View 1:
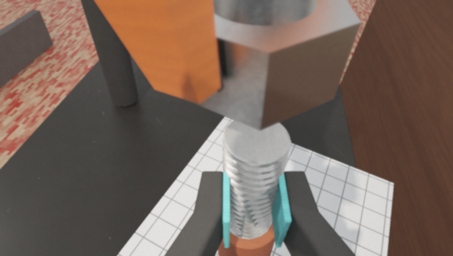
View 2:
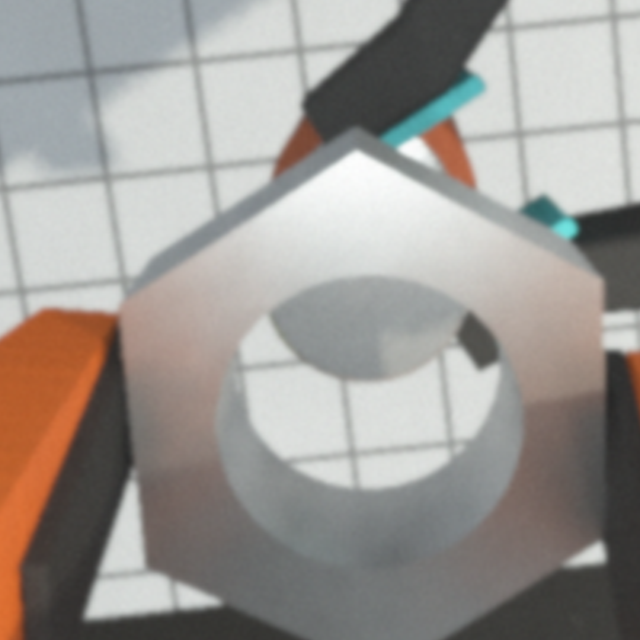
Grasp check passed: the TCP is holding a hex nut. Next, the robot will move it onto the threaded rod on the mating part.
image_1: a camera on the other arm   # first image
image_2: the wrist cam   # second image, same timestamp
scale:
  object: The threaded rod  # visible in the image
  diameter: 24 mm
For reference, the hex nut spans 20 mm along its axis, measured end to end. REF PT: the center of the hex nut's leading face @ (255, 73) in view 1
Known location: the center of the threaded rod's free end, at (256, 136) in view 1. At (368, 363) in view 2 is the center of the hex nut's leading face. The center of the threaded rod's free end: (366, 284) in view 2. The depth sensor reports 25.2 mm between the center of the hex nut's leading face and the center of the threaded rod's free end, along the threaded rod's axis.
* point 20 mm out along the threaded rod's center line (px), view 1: (261, 89)
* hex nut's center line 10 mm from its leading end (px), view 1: (257, 40)
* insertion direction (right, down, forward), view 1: [0.00, 0.70, 0.71]
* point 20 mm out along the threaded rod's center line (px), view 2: (362, 326)
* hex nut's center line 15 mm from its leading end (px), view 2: (370, 407)
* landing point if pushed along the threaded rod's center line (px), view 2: (372, 304)
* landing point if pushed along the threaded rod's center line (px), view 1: (249, 134)
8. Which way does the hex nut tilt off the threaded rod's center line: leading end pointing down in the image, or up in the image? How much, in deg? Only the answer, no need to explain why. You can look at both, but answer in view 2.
0°
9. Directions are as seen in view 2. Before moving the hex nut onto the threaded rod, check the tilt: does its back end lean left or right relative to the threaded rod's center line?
right
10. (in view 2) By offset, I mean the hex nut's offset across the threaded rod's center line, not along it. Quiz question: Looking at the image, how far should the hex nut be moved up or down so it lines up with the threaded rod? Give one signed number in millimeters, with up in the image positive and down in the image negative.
+2.4 mm
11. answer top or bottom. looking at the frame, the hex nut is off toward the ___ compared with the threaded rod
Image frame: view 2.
bottom
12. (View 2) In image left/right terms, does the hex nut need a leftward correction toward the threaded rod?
Yes
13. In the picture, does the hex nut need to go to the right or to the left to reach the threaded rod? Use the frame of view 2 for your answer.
It needs to go to the left.
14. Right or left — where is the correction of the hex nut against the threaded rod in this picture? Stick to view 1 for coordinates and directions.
Right
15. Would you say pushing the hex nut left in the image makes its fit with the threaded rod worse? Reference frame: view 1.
Yes
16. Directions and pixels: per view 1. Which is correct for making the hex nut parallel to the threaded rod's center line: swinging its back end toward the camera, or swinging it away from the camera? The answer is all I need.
away
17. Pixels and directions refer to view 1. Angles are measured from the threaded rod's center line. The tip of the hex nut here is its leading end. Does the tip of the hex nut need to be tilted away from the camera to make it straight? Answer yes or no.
no
